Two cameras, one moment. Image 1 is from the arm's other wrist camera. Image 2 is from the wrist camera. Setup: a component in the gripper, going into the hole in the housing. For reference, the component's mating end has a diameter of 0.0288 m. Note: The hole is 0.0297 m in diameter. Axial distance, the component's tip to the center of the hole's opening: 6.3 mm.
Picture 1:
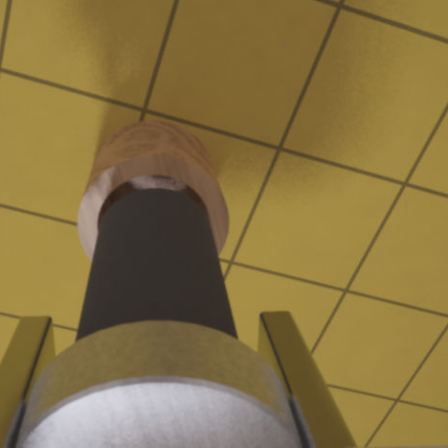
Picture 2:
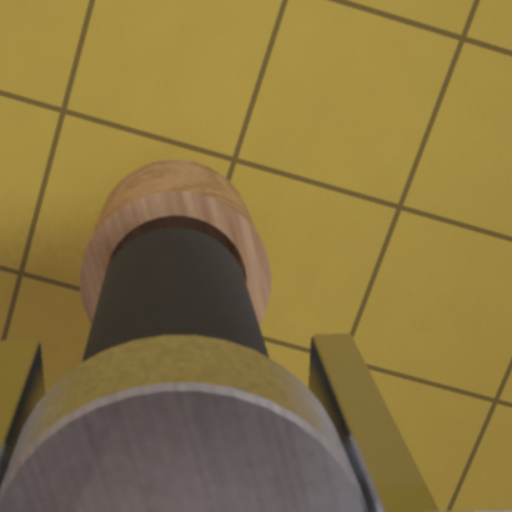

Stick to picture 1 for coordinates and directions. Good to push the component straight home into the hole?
Yes. It's lined up and straight, so guide it straight in.
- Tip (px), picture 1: [155, 239]
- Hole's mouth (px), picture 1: [153, 226]
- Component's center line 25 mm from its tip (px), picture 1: [156, 308]
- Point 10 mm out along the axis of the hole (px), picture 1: [153, 247]
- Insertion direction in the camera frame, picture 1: [-0.01, -0.37, 0.93]
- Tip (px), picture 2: [174, 297]
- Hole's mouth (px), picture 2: [175, 283]
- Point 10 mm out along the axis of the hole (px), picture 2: [176, 306]
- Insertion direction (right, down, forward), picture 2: [-0.01, -0.18, 0.98]
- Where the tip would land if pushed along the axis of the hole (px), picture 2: [174, 283]
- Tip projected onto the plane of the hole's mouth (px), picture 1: [154, 226]
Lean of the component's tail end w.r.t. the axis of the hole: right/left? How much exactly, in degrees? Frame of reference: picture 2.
0.2° right
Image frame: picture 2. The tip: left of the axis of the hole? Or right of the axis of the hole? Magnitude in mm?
0.4 mm left
